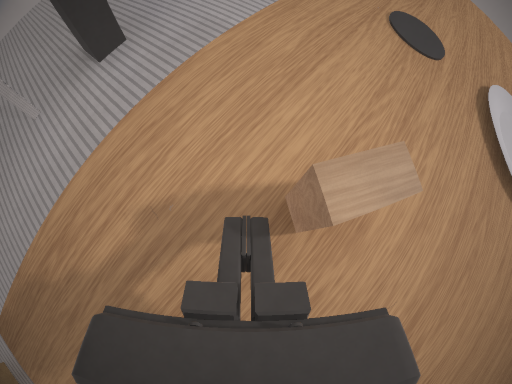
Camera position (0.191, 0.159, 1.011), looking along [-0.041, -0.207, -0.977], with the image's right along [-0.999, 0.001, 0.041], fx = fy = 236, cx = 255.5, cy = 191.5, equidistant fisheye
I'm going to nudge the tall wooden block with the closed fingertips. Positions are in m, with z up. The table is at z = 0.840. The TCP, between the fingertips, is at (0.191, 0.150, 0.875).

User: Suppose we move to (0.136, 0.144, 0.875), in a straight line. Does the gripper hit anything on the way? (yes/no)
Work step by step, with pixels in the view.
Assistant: Path of the gripper's tip: (246, 224) to (335, 214)
Height above the table: 0.035 m to 0.035 m
After 0.022 m, a finger hits the tall wooden block at (306, 214).
Answer: yes

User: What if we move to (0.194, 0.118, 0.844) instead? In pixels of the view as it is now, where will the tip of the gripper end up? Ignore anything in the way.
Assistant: (242, 183)

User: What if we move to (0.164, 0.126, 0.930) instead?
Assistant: (315, 149)

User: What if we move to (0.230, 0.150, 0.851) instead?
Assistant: (189, 225)

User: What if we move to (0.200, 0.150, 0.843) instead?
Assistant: (233, 227)

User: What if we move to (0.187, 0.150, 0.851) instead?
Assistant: (251, 226)
